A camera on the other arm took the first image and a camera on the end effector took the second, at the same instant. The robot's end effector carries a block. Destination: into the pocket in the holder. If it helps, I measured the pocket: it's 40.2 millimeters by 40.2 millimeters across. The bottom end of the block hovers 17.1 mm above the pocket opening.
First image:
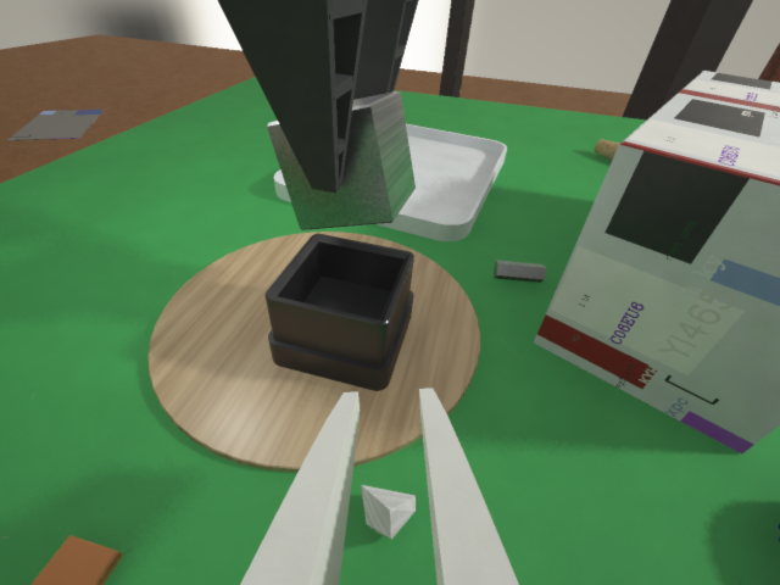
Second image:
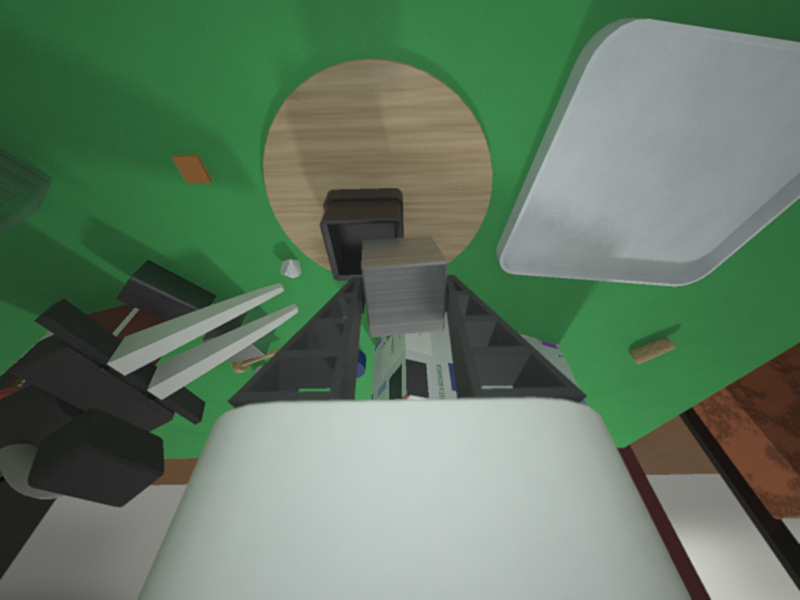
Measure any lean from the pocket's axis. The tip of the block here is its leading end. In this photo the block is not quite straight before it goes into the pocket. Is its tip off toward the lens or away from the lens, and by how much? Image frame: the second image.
Away from the lens, 16.9°
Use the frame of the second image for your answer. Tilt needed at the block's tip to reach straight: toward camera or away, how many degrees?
Toward, 16.9°
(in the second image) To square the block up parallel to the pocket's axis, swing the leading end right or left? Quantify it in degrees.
3.8° right
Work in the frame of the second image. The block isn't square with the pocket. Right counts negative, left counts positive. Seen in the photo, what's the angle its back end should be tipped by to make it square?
3.8°
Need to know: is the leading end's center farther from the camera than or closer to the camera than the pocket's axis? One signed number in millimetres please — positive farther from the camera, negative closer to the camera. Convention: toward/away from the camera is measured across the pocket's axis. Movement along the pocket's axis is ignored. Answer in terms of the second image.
-3
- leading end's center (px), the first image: (361,209)
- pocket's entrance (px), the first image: (345,272)
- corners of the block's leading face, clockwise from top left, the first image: (303,230), (338,198), (413,190), (392,222)
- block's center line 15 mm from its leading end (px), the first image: (353,173)
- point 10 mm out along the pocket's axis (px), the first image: (345,251)
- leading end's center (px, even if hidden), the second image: (398,269)
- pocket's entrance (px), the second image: (363,253)
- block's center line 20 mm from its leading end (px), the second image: (401,284)
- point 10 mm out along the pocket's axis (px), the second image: (362,263)
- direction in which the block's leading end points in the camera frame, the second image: [-0.10, -0.50, 0.86]
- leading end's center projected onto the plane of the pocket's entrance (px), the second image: (398,251)
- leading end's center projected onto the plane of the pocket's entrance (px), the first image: (361,243)
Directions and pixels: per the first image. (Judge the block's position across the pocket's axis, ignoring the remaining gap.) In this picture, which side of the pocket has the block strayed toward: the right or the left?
It has strayed toward the right.
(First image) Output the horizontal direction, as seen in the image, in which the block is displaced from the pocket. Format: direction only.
right
